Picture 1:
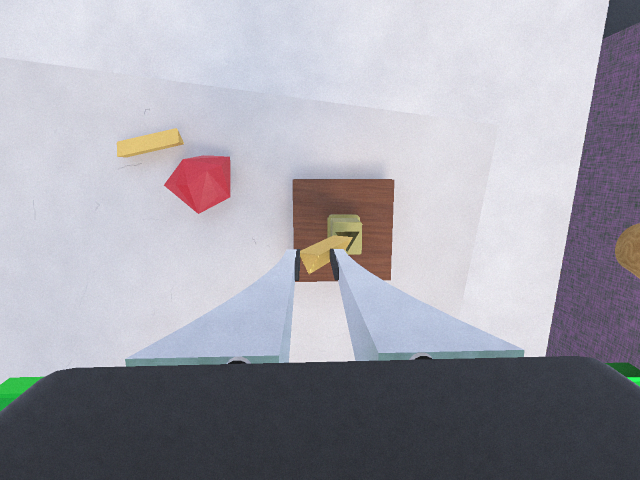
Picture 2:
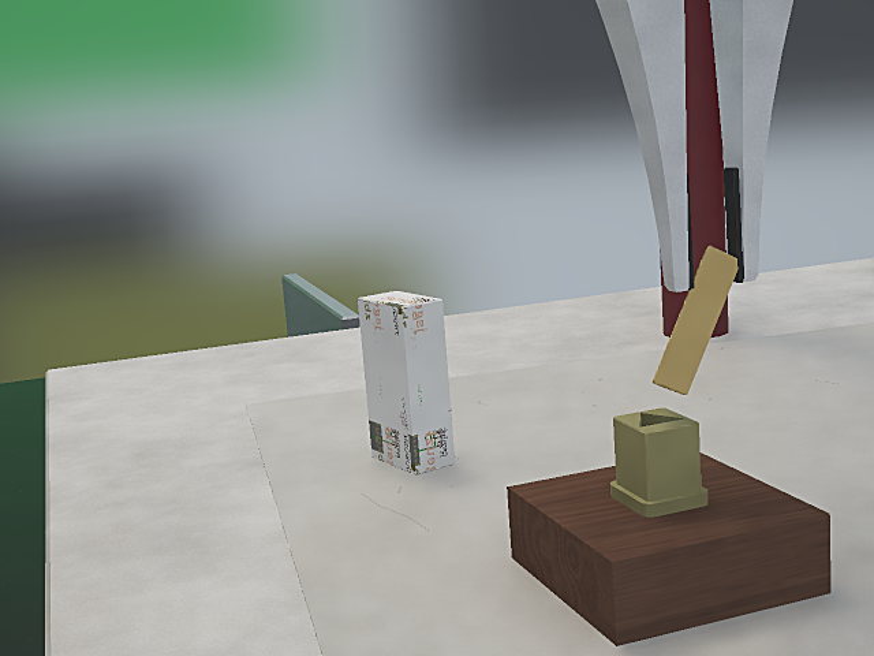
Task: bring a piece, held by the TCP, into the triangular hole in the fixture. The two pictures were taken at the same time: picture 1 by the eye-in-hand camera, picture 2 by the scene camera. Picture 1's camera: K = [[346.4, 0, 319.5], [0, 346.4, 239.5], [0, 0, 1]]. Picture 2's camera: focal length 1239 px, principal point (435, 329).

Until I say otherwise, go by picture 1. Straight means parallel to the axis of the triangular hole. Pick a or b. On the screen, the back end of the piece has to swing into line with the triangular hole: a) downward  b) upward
b

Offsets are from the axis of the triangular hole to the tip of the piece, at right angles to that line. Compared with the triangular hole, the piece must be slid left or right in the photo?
Right

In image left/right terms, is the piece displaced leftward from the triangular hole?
Yes

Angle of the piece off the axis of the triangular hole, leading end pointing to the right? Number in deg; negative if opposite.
29

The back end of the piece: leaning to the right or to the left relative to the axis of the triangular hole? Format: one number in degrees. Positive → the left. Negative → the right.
29

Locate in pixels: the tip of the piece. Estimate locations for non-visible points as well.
(343, 241)

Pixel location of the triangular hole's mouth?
(347, 238)

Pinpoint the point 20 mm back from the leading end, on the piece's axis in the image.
(330, 249)

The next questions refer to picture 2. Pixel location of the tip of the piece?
(663, 387)

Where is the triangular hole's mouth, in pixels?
(655, 419)

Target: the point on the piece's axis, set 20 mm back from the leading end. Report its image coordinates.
(687, 328)

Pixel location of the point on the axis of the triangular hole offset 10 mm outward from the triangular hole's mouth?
(653, 389)

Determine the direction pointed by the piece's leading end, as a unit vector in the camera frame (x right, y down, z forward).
[-0.38, 0.93, -0.01]

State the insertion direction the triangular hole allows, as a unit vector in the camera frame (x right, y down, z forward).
[0.08, 0.98, 0.20]

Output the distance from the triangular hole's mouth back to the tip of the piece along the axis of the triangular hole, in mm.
10.0 mm

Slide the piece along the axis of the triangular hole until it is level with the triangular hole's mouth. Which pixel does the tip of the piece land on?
(665, 417)

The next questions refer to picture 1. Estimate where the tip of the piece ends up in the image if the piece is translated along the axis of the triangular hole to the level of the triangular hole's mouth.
(341, 239)

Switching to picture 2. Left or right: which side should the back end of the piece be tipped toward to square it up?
Left

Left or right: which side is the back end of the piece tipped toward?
Right
